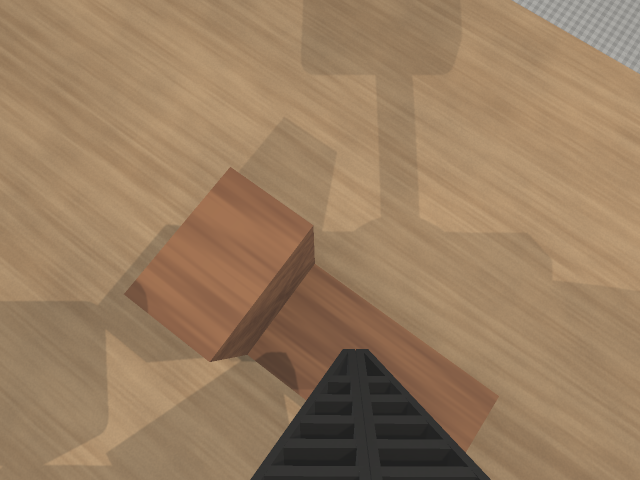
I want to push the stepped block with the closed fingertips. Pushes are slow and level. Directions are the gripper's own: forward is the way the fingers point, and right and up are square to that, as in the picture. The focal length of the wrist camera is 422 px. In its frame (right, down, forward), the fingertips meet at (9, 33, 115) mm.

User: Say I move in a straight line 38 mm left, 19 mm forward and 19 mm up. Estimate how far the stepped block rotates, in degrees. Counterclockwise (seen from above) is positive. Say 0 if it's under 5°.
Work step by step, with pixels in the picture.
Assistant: The push goes from (354, 360) to (220, 261).
In the picture, it goes mostly left.
The center of mass is at (293, 316). Projected to the push's height, it's at (286, 309).
The push's line passes through the center of mass.
Pushing left, through the center of mass, slides it with almost no turn.
Answer: 0

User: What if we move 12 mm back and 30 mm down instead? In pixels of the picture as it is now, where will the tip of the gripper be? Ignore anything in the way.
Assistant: (352, 465)

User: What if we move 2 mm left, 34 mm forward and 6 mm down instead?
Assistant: (341, 297)

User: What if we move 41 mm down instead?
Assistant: (348, 449)

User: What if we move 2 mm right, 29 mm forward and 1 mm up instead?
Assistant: (353, 291)

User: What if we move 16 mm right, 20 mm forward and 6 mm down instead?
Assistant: (399, 325)

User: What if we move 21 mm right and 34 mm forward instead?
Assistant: (409, 283)

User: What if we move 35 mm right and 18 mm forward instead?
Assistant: (463, 315)

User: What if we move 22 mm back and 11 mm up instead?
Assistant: (364, 406)
